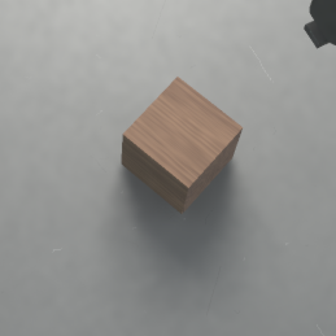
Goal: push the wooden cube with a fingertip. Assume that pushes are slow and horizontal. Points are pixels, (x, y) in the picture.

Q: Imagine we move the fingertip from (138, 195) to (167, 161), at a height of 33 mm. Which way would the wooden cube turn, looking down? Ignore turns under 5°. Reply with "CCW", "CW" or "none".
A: none
